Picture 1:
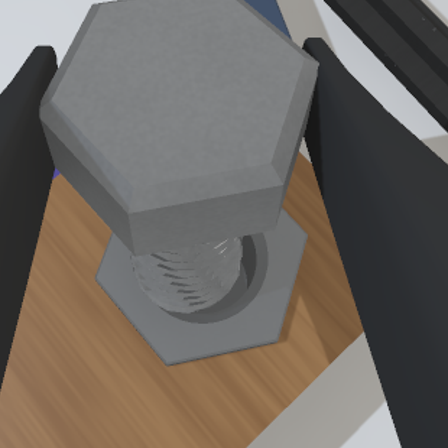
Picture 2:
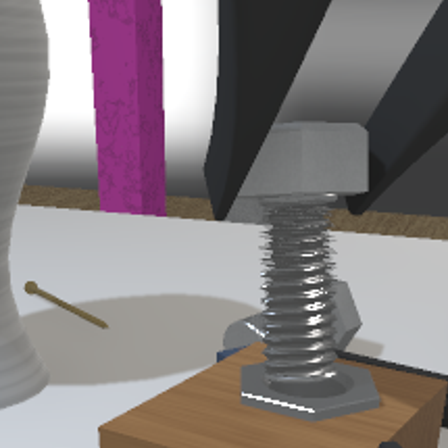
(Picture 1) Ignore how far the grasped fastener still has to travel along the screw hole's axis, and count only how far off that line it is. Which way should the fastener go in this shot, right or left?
It should go right.
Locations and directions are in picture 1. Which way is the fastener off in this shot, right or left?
It's off to the left.
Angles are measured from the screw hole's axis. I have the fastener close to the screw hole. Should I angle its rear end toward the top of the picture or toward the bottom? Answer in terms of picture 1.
Bottom
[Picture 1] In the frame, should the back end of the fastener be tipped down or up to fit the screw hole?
down
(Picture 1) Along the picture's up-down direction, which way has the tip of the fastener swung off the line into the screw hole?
Downward
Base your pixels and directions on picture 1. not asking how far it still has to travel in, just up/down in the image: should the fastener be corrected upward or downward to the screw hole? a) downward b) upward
b
